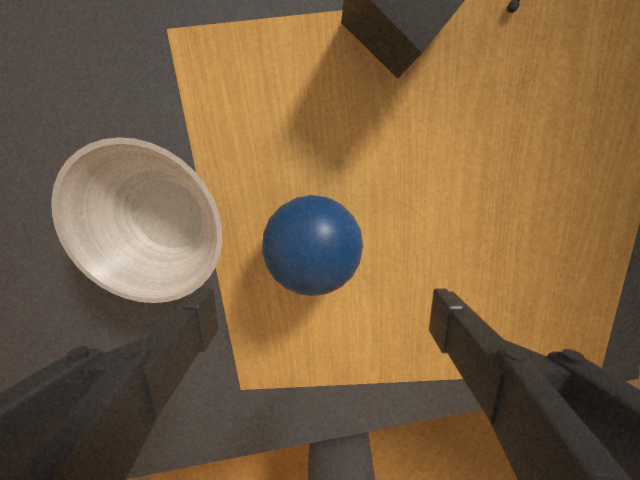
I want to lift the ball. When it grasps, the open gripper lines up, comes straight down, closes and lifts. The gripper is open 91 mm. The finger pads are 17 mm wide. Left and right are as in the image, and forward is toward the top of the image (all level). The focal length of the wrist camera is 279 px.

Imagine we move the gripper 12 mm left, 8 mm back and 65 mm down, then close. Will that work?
Yes.

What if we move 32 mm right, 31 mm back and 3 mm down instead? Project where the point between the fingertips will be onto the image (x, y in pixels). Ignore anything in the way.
(392, 366)

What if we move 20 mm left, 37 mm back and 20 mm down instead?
(285, 350)

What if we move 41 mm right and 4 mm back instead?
(418, 318)

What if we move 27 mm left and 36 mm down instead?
(274, 274)

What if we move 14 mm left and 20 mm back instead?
(291, 348)

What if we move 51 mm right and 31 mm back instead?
(434, 371)

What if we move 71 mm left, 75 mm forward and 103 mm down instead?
(223, 136)

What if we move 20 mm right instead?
(369, 310)
